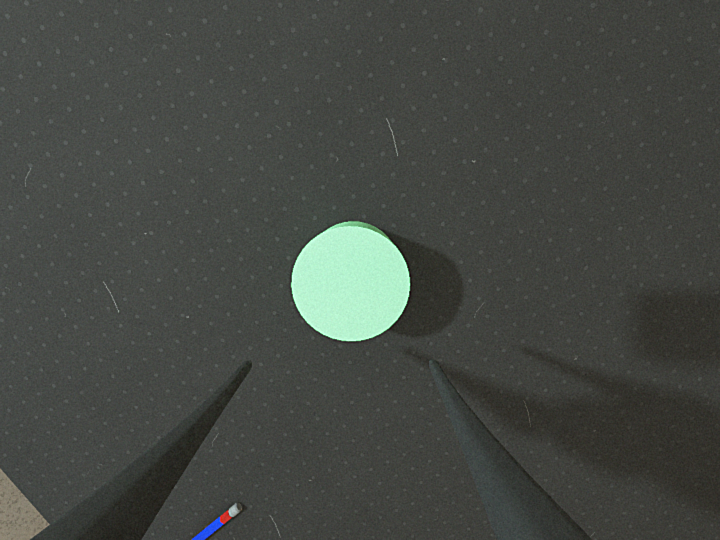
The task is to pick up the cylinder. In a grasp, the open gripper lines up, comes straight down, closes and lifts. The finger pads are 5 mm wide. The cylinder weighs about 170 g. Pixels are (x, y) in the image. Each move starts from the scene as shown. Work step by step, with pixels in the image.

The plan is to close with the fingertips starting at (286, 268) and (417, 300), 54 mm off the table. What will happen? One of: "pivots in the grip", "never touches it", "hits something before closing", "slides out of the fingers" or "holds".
Way in: clear.
The fingers overlap it by 3 mm from their tips.
Width at the pads: 63 mm
Once gripped, the pads press on it head-on.
Weight: about 170 g
Center of mass: (352, 274), 3 mm horizontally from the middle of where it's gripped
The pads can hold that.
Answer: holds

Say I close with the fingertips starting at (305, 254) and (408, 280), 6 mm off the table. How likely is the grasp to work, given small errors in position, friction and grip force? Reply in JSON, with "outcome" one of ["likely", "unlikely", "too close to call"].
Way in: clear.
The fingers overlap it by 51 mm from their tips.
Width at the pads: 63 mm
Once gripped, the pads press on it head-on.
Weight: about 170 g
Center of mass: (352, 274), 1 mm horizontally from the middle of where it's gripped
The pads can hold that.
Answer: {"outcome": "likely"}

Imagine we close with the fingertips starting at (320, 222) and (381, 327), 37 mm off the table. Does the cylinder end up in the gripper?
Way in: clear.
The fingers overlap it by 20 mm from their tips.
Width at the pads: 63 mm
Once gripped, the pads press on it head-on.
Weight: about 170 g
Center of mass: (352, 274), 2 mm horizontally from the middle of where it's gripped
The pads can hold that.
Answer: Yes
